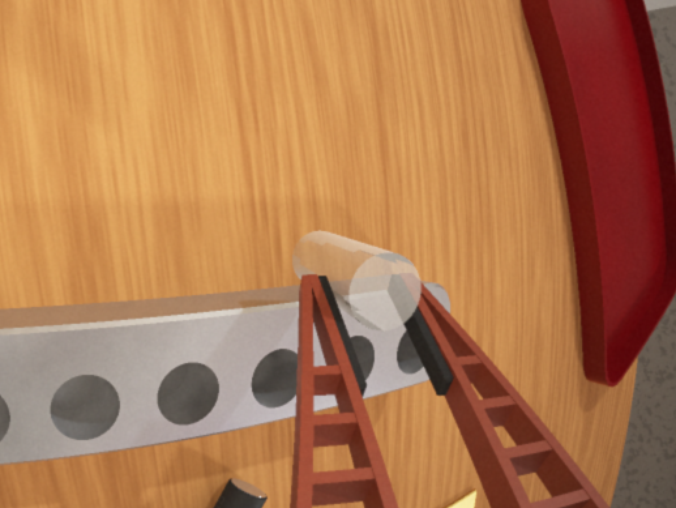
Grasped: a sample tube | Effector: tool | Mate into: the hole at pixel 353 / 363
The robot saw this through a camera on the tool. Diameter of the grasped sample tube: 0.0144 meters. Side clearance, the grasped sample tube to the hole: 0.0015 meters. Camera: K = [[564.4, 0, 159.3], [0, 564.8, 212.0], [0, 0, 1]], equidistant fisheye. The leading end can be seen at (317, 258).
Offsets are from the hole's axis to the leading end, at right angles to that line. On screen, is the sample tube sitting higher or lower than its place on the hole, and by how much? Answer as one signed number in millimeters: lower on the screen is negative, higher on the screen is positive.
+25 mm

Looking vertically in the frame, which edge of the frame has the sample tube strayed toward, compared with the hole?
The top edge

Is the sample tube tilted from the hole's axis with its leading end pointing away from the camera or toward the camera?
Away

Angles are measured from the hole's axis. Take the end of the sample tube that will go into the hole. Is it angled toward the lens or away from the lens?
Away from the lens

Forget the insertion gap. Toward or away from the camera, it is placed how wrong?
Too much toward the camera

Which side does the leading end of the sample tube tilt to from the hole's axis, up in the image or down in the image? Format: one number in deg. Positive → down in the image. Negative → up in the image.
-7

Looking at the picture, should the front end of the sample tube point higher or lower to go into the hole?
lower

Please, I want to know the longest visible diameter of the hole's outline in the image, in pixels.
58

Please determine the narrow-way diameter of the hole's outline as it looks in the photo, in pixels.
40

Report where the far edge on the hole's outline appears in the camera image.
(372, 367)

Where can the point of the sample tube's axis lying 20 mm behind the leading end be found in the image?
(341, 269)

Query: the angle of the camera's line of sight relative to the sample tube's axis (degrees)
18

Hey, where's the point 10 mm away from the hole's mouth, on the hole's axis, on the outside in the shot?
(375, 372)

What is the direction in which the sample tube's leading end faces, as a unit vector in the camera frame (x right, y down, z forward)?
[0.01, -0.05, 1.00]

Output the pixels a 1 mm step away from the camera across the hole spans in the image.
2.3

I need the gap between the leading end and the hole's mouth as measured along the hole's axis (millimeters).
9

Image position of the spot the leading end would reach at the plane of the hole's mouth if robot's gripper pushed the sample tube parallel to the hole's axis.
(299, 254)
